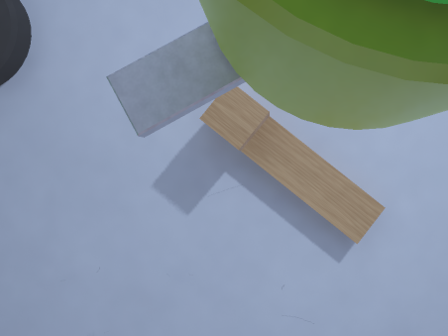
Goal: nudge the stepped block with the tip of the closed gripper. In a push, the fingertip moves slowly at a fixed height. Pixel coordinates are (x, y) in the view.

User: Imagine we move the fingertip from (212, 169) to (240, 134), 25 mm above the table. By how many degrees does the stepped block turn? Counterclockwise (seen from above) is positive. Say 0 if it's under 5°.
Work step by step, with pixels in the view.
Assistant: In the view, it goes mostly up.
The center of mass is at (275, 149).
The push's line passes left of the center of mass.
Pushing up, left of the center of mass, turns it clockwise.
Answer: -11
